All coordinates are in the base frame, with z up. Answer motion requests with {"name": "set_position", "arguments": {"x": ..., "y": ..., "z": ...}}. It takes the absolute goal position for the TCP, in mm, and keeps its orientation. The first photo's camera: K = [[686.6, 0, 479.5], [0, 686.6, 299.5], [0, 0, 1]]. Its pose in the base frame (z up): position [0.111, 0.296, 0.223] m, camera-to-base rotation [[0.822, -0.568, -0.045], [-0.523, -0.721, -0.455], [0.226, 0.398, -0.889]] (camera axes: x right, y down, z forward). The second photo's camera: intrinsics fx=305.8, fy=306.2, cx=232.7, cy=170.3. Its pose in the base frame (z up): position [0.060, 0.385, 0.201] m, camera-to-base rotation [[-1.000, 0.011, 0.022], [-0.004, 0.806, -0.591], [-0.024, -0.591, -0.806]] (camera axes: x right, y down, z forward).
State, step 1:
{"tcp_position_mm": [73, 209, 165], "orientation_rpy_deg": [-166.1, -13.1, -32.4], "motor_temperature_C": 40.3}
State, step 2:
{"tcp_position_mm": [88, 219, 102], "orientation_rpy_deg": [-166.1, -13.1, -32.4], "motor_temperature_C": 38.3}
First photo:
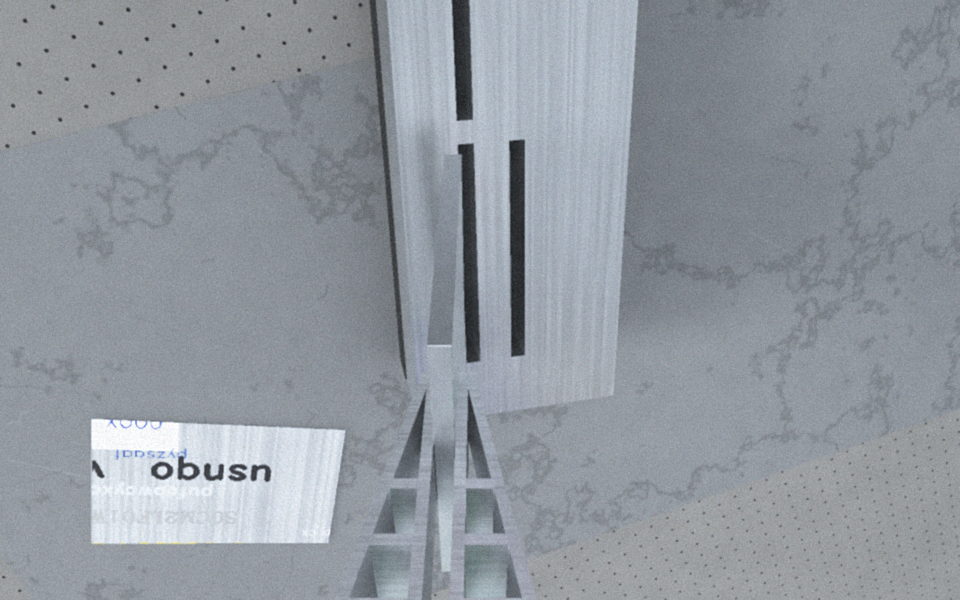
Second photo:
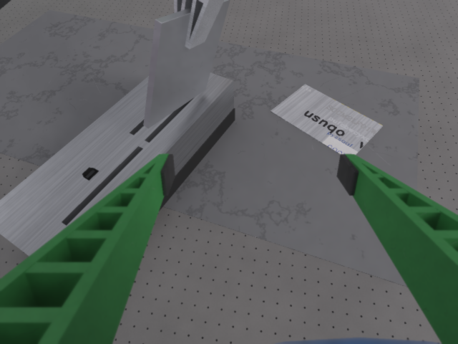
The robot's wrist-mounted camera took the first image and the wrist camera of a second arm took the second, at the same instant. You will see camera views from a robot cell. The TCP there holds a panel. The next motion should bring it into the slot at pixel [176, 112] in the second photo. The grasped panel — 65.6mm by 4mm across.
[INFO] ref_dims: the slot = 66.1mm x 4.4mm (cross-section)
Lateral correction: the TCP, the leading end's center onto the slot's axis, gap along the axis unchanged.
{"name": "set_position", "arguments": {"x": 92, "y": 213, "z": 102}}
